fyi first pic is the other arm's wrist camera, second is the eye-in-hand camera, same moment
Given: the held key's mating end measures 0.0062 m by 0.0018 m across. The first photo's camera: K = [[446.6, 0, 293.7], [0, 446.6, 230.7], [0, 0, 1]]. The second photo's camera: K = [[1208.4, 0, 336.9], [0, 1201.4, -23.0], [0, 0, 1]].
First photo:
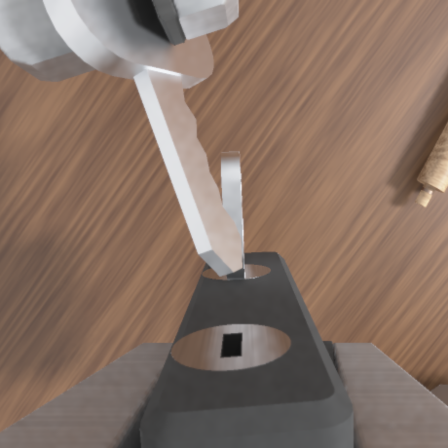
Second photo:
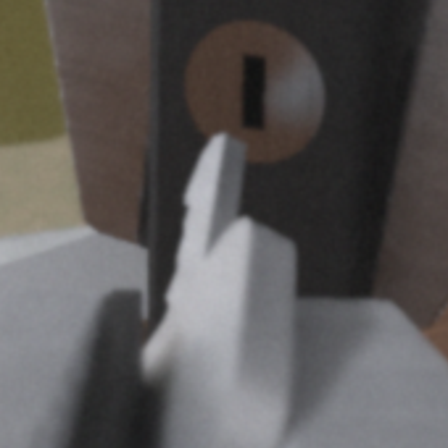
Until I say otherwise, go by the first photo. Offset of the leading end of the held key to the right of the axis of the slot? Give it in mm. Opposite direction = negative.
0.3
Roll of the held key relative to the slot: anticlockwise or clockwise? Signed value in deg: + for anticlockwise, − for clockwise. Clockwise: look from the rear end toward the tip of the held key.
-30
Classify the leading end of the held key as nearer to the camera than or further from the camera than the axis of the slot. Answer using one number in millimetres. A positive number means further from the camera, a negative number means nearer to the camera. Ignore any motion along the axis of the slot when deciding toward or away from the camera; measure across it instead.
2.7
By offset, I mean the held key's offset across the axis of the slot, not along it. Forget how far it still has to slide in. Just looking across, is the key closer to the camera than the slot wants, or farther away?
farther away
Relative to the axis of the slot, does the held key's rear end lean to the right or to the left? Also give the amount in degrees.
left, 17°
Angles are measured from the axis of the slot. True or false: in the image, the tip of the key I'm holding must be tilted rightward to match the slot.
False
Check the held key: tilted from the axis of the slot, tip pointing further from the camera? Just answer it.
no
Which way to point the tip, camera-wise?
Away from the camera.
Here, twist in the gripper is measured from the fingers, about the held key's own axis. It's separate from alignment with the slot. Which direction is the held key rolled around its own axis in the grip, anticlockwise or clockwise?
clockwise
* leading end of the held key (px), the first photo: x=231, y=272
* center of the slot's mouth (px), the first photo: x=232, y=344
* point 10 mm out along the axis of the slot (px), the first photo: x=227, y=249
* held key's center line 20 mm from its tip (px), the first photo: x=166, y=94
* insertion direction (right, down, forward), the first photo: [0.03, 0.99, 0.14]
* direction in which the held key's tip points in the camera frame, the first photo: [0.34, 0.94, 0.03]
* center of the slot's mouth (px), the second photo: x=253, y=92
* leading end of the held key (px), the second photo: x=218, y=151
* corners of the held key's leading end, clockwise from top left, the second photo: x=214, y=136, x=234, y=147, x=222, y=165, x=202, y=154
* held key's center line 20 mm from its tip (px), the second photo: x=191, y=306
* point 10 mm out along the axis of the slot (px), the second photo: x=206, y=131
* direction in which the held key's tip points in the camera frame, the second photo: [-0.01, -0.35, 0.94]
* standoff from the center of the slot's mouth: 7.0 mm
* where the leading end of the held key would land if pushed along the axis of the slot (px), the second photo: x=250, y=122
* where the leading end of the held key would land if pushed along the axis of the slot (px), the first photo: x=234, y=335
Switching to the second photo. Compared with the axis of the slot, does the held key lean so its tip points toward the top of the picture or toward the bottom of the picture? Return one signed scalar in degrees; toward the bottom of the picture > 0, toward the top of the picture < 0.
-8
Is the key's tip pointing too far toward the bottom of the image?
No
